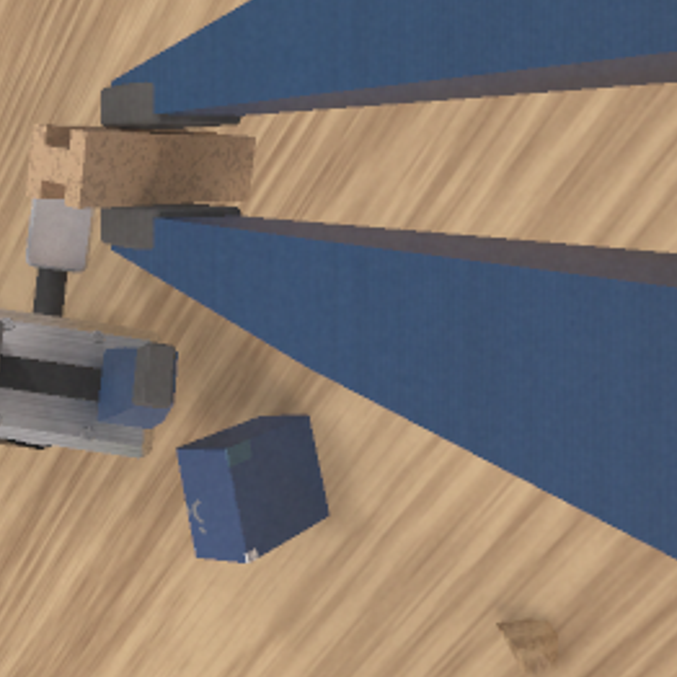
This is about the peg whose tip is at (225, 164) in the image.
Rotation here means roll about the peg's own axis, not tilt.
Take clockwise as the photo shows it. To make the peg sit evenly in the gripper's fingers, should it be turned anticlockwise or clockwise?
anticlockwise

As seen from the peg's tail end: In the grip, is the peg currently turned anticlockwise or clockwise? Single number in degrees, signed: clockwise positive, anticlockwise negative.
+8

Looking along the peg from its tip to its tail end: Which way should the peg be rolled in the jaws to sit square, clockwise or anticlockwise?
clockwise
